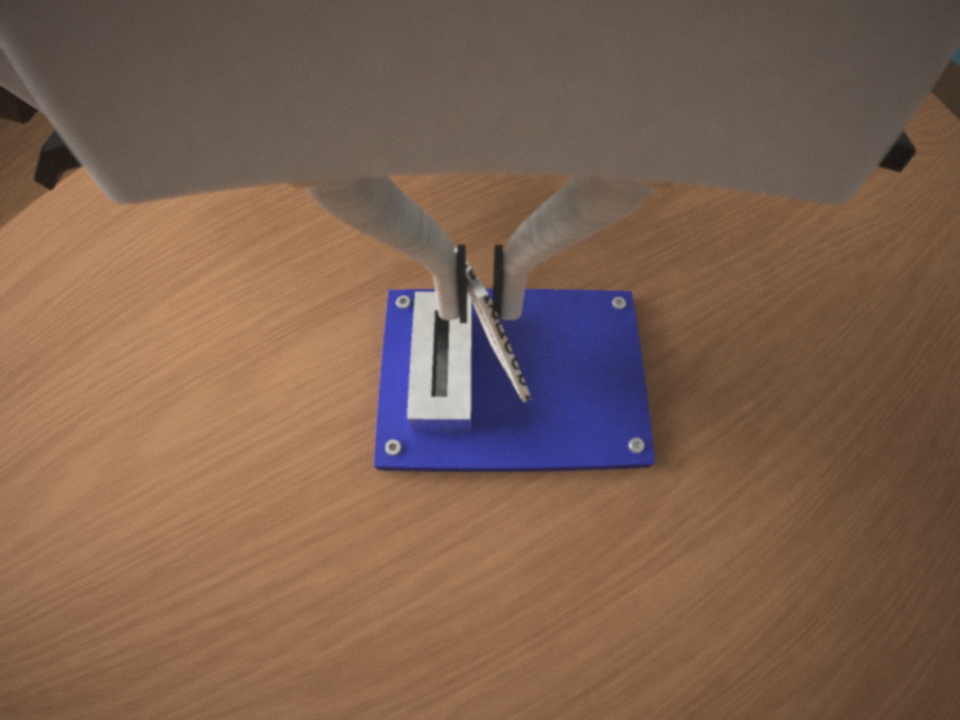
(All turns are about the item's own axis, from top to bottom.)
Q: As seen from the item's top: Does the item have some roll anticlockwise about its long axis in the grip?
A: yes
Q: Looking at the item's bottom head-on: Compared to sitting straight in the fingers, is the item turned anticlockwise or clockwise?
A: clockwise
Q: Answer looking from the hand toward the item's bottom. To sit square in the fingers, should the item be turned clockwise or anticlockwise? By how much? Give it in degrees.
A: 18 degrees clockwise
